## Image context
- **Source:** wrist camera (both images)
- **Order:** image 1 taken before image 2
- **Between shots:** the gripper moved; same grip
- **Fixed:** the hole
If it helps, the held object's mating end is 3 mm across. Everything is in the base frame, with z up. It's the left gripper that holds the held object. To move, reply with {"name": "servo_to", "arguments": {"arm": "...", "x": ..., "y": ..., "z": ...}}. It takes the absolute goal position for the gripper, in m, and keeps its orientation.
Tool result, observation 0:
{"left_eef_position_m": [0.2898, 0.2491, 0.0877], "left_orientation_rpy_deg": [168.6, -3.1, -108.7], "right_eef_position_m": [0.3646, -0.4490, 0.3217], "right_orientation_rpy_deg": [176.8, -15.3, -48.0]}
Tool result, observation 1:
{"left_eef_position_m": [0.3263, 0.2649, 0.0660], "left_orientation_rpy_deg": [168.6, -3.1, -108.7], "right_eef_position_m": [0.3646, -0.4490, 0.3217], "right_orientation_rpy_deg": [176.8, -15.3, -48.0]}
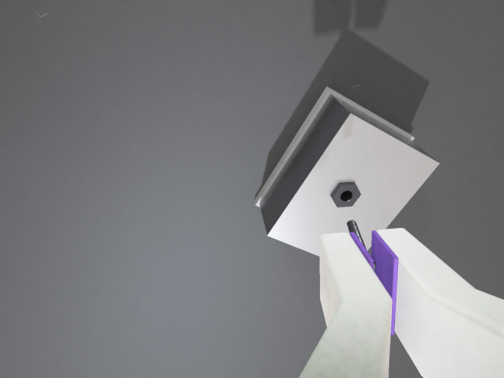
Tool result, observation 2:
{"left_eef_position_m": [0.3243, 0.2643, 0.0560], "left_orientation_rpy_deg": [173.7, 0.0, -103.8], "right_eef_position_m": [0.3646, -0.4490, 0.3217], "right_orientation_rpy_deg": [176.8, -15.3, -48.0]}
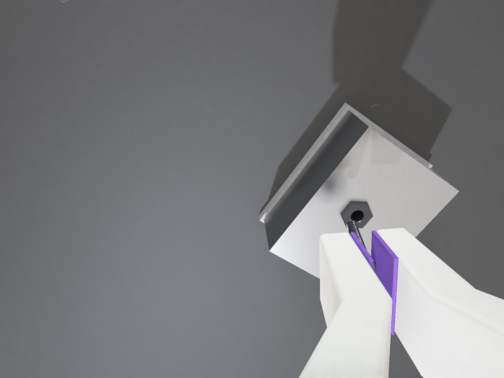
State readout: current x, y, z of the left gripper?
[0.3243, 0.2643, 0.0560]
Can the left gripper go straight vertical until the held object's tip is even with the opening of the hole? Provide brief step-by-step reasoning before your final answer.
Now at [0.3243, 0.2643, 0.0560]
Move by [0.0000, 0.0000, -0.0112]
x: 0.3243 + 0.0000 = 0.3243
y: 0.2643 + 0.0000 = 0.2643
z: 0.0560 - 0.0112 = 0.0448
So: {"name": "servo_to", "arguments": {"arm": "left", "x": 0.3243, "y": 0.2643, "z": 0.0448}}
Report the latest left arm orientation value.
[173.7, 0.0, -103.8]
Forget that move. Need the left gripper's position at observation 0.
[0.2898, 0.2491, 0.0877]
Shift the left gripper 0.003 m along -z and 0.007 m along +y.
{"name": "servo_to", "arguments": {"arm": "left", "x": 0.3243, "y": 0.2713, "z": 0.0530}}
